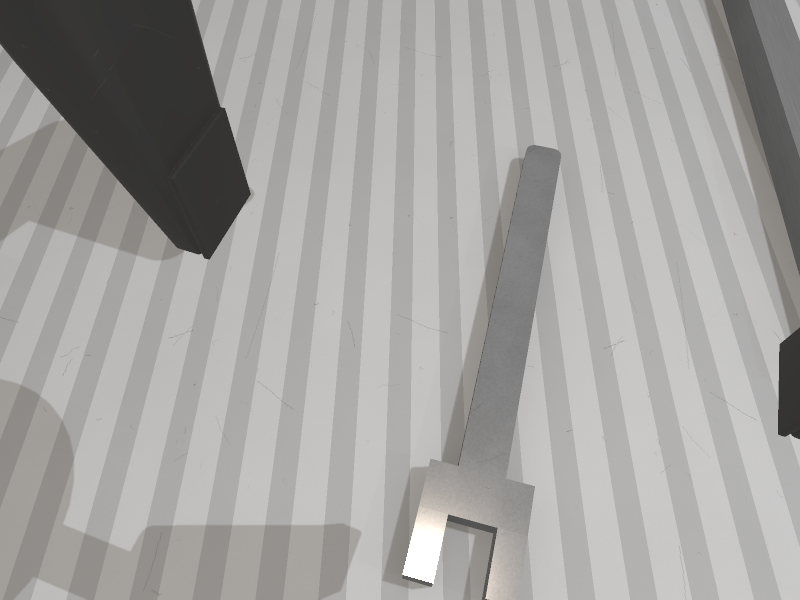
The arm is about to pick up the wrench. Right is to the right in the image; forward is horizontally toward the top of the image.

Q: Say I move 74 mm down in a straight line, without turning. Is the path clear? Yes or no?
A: Yes
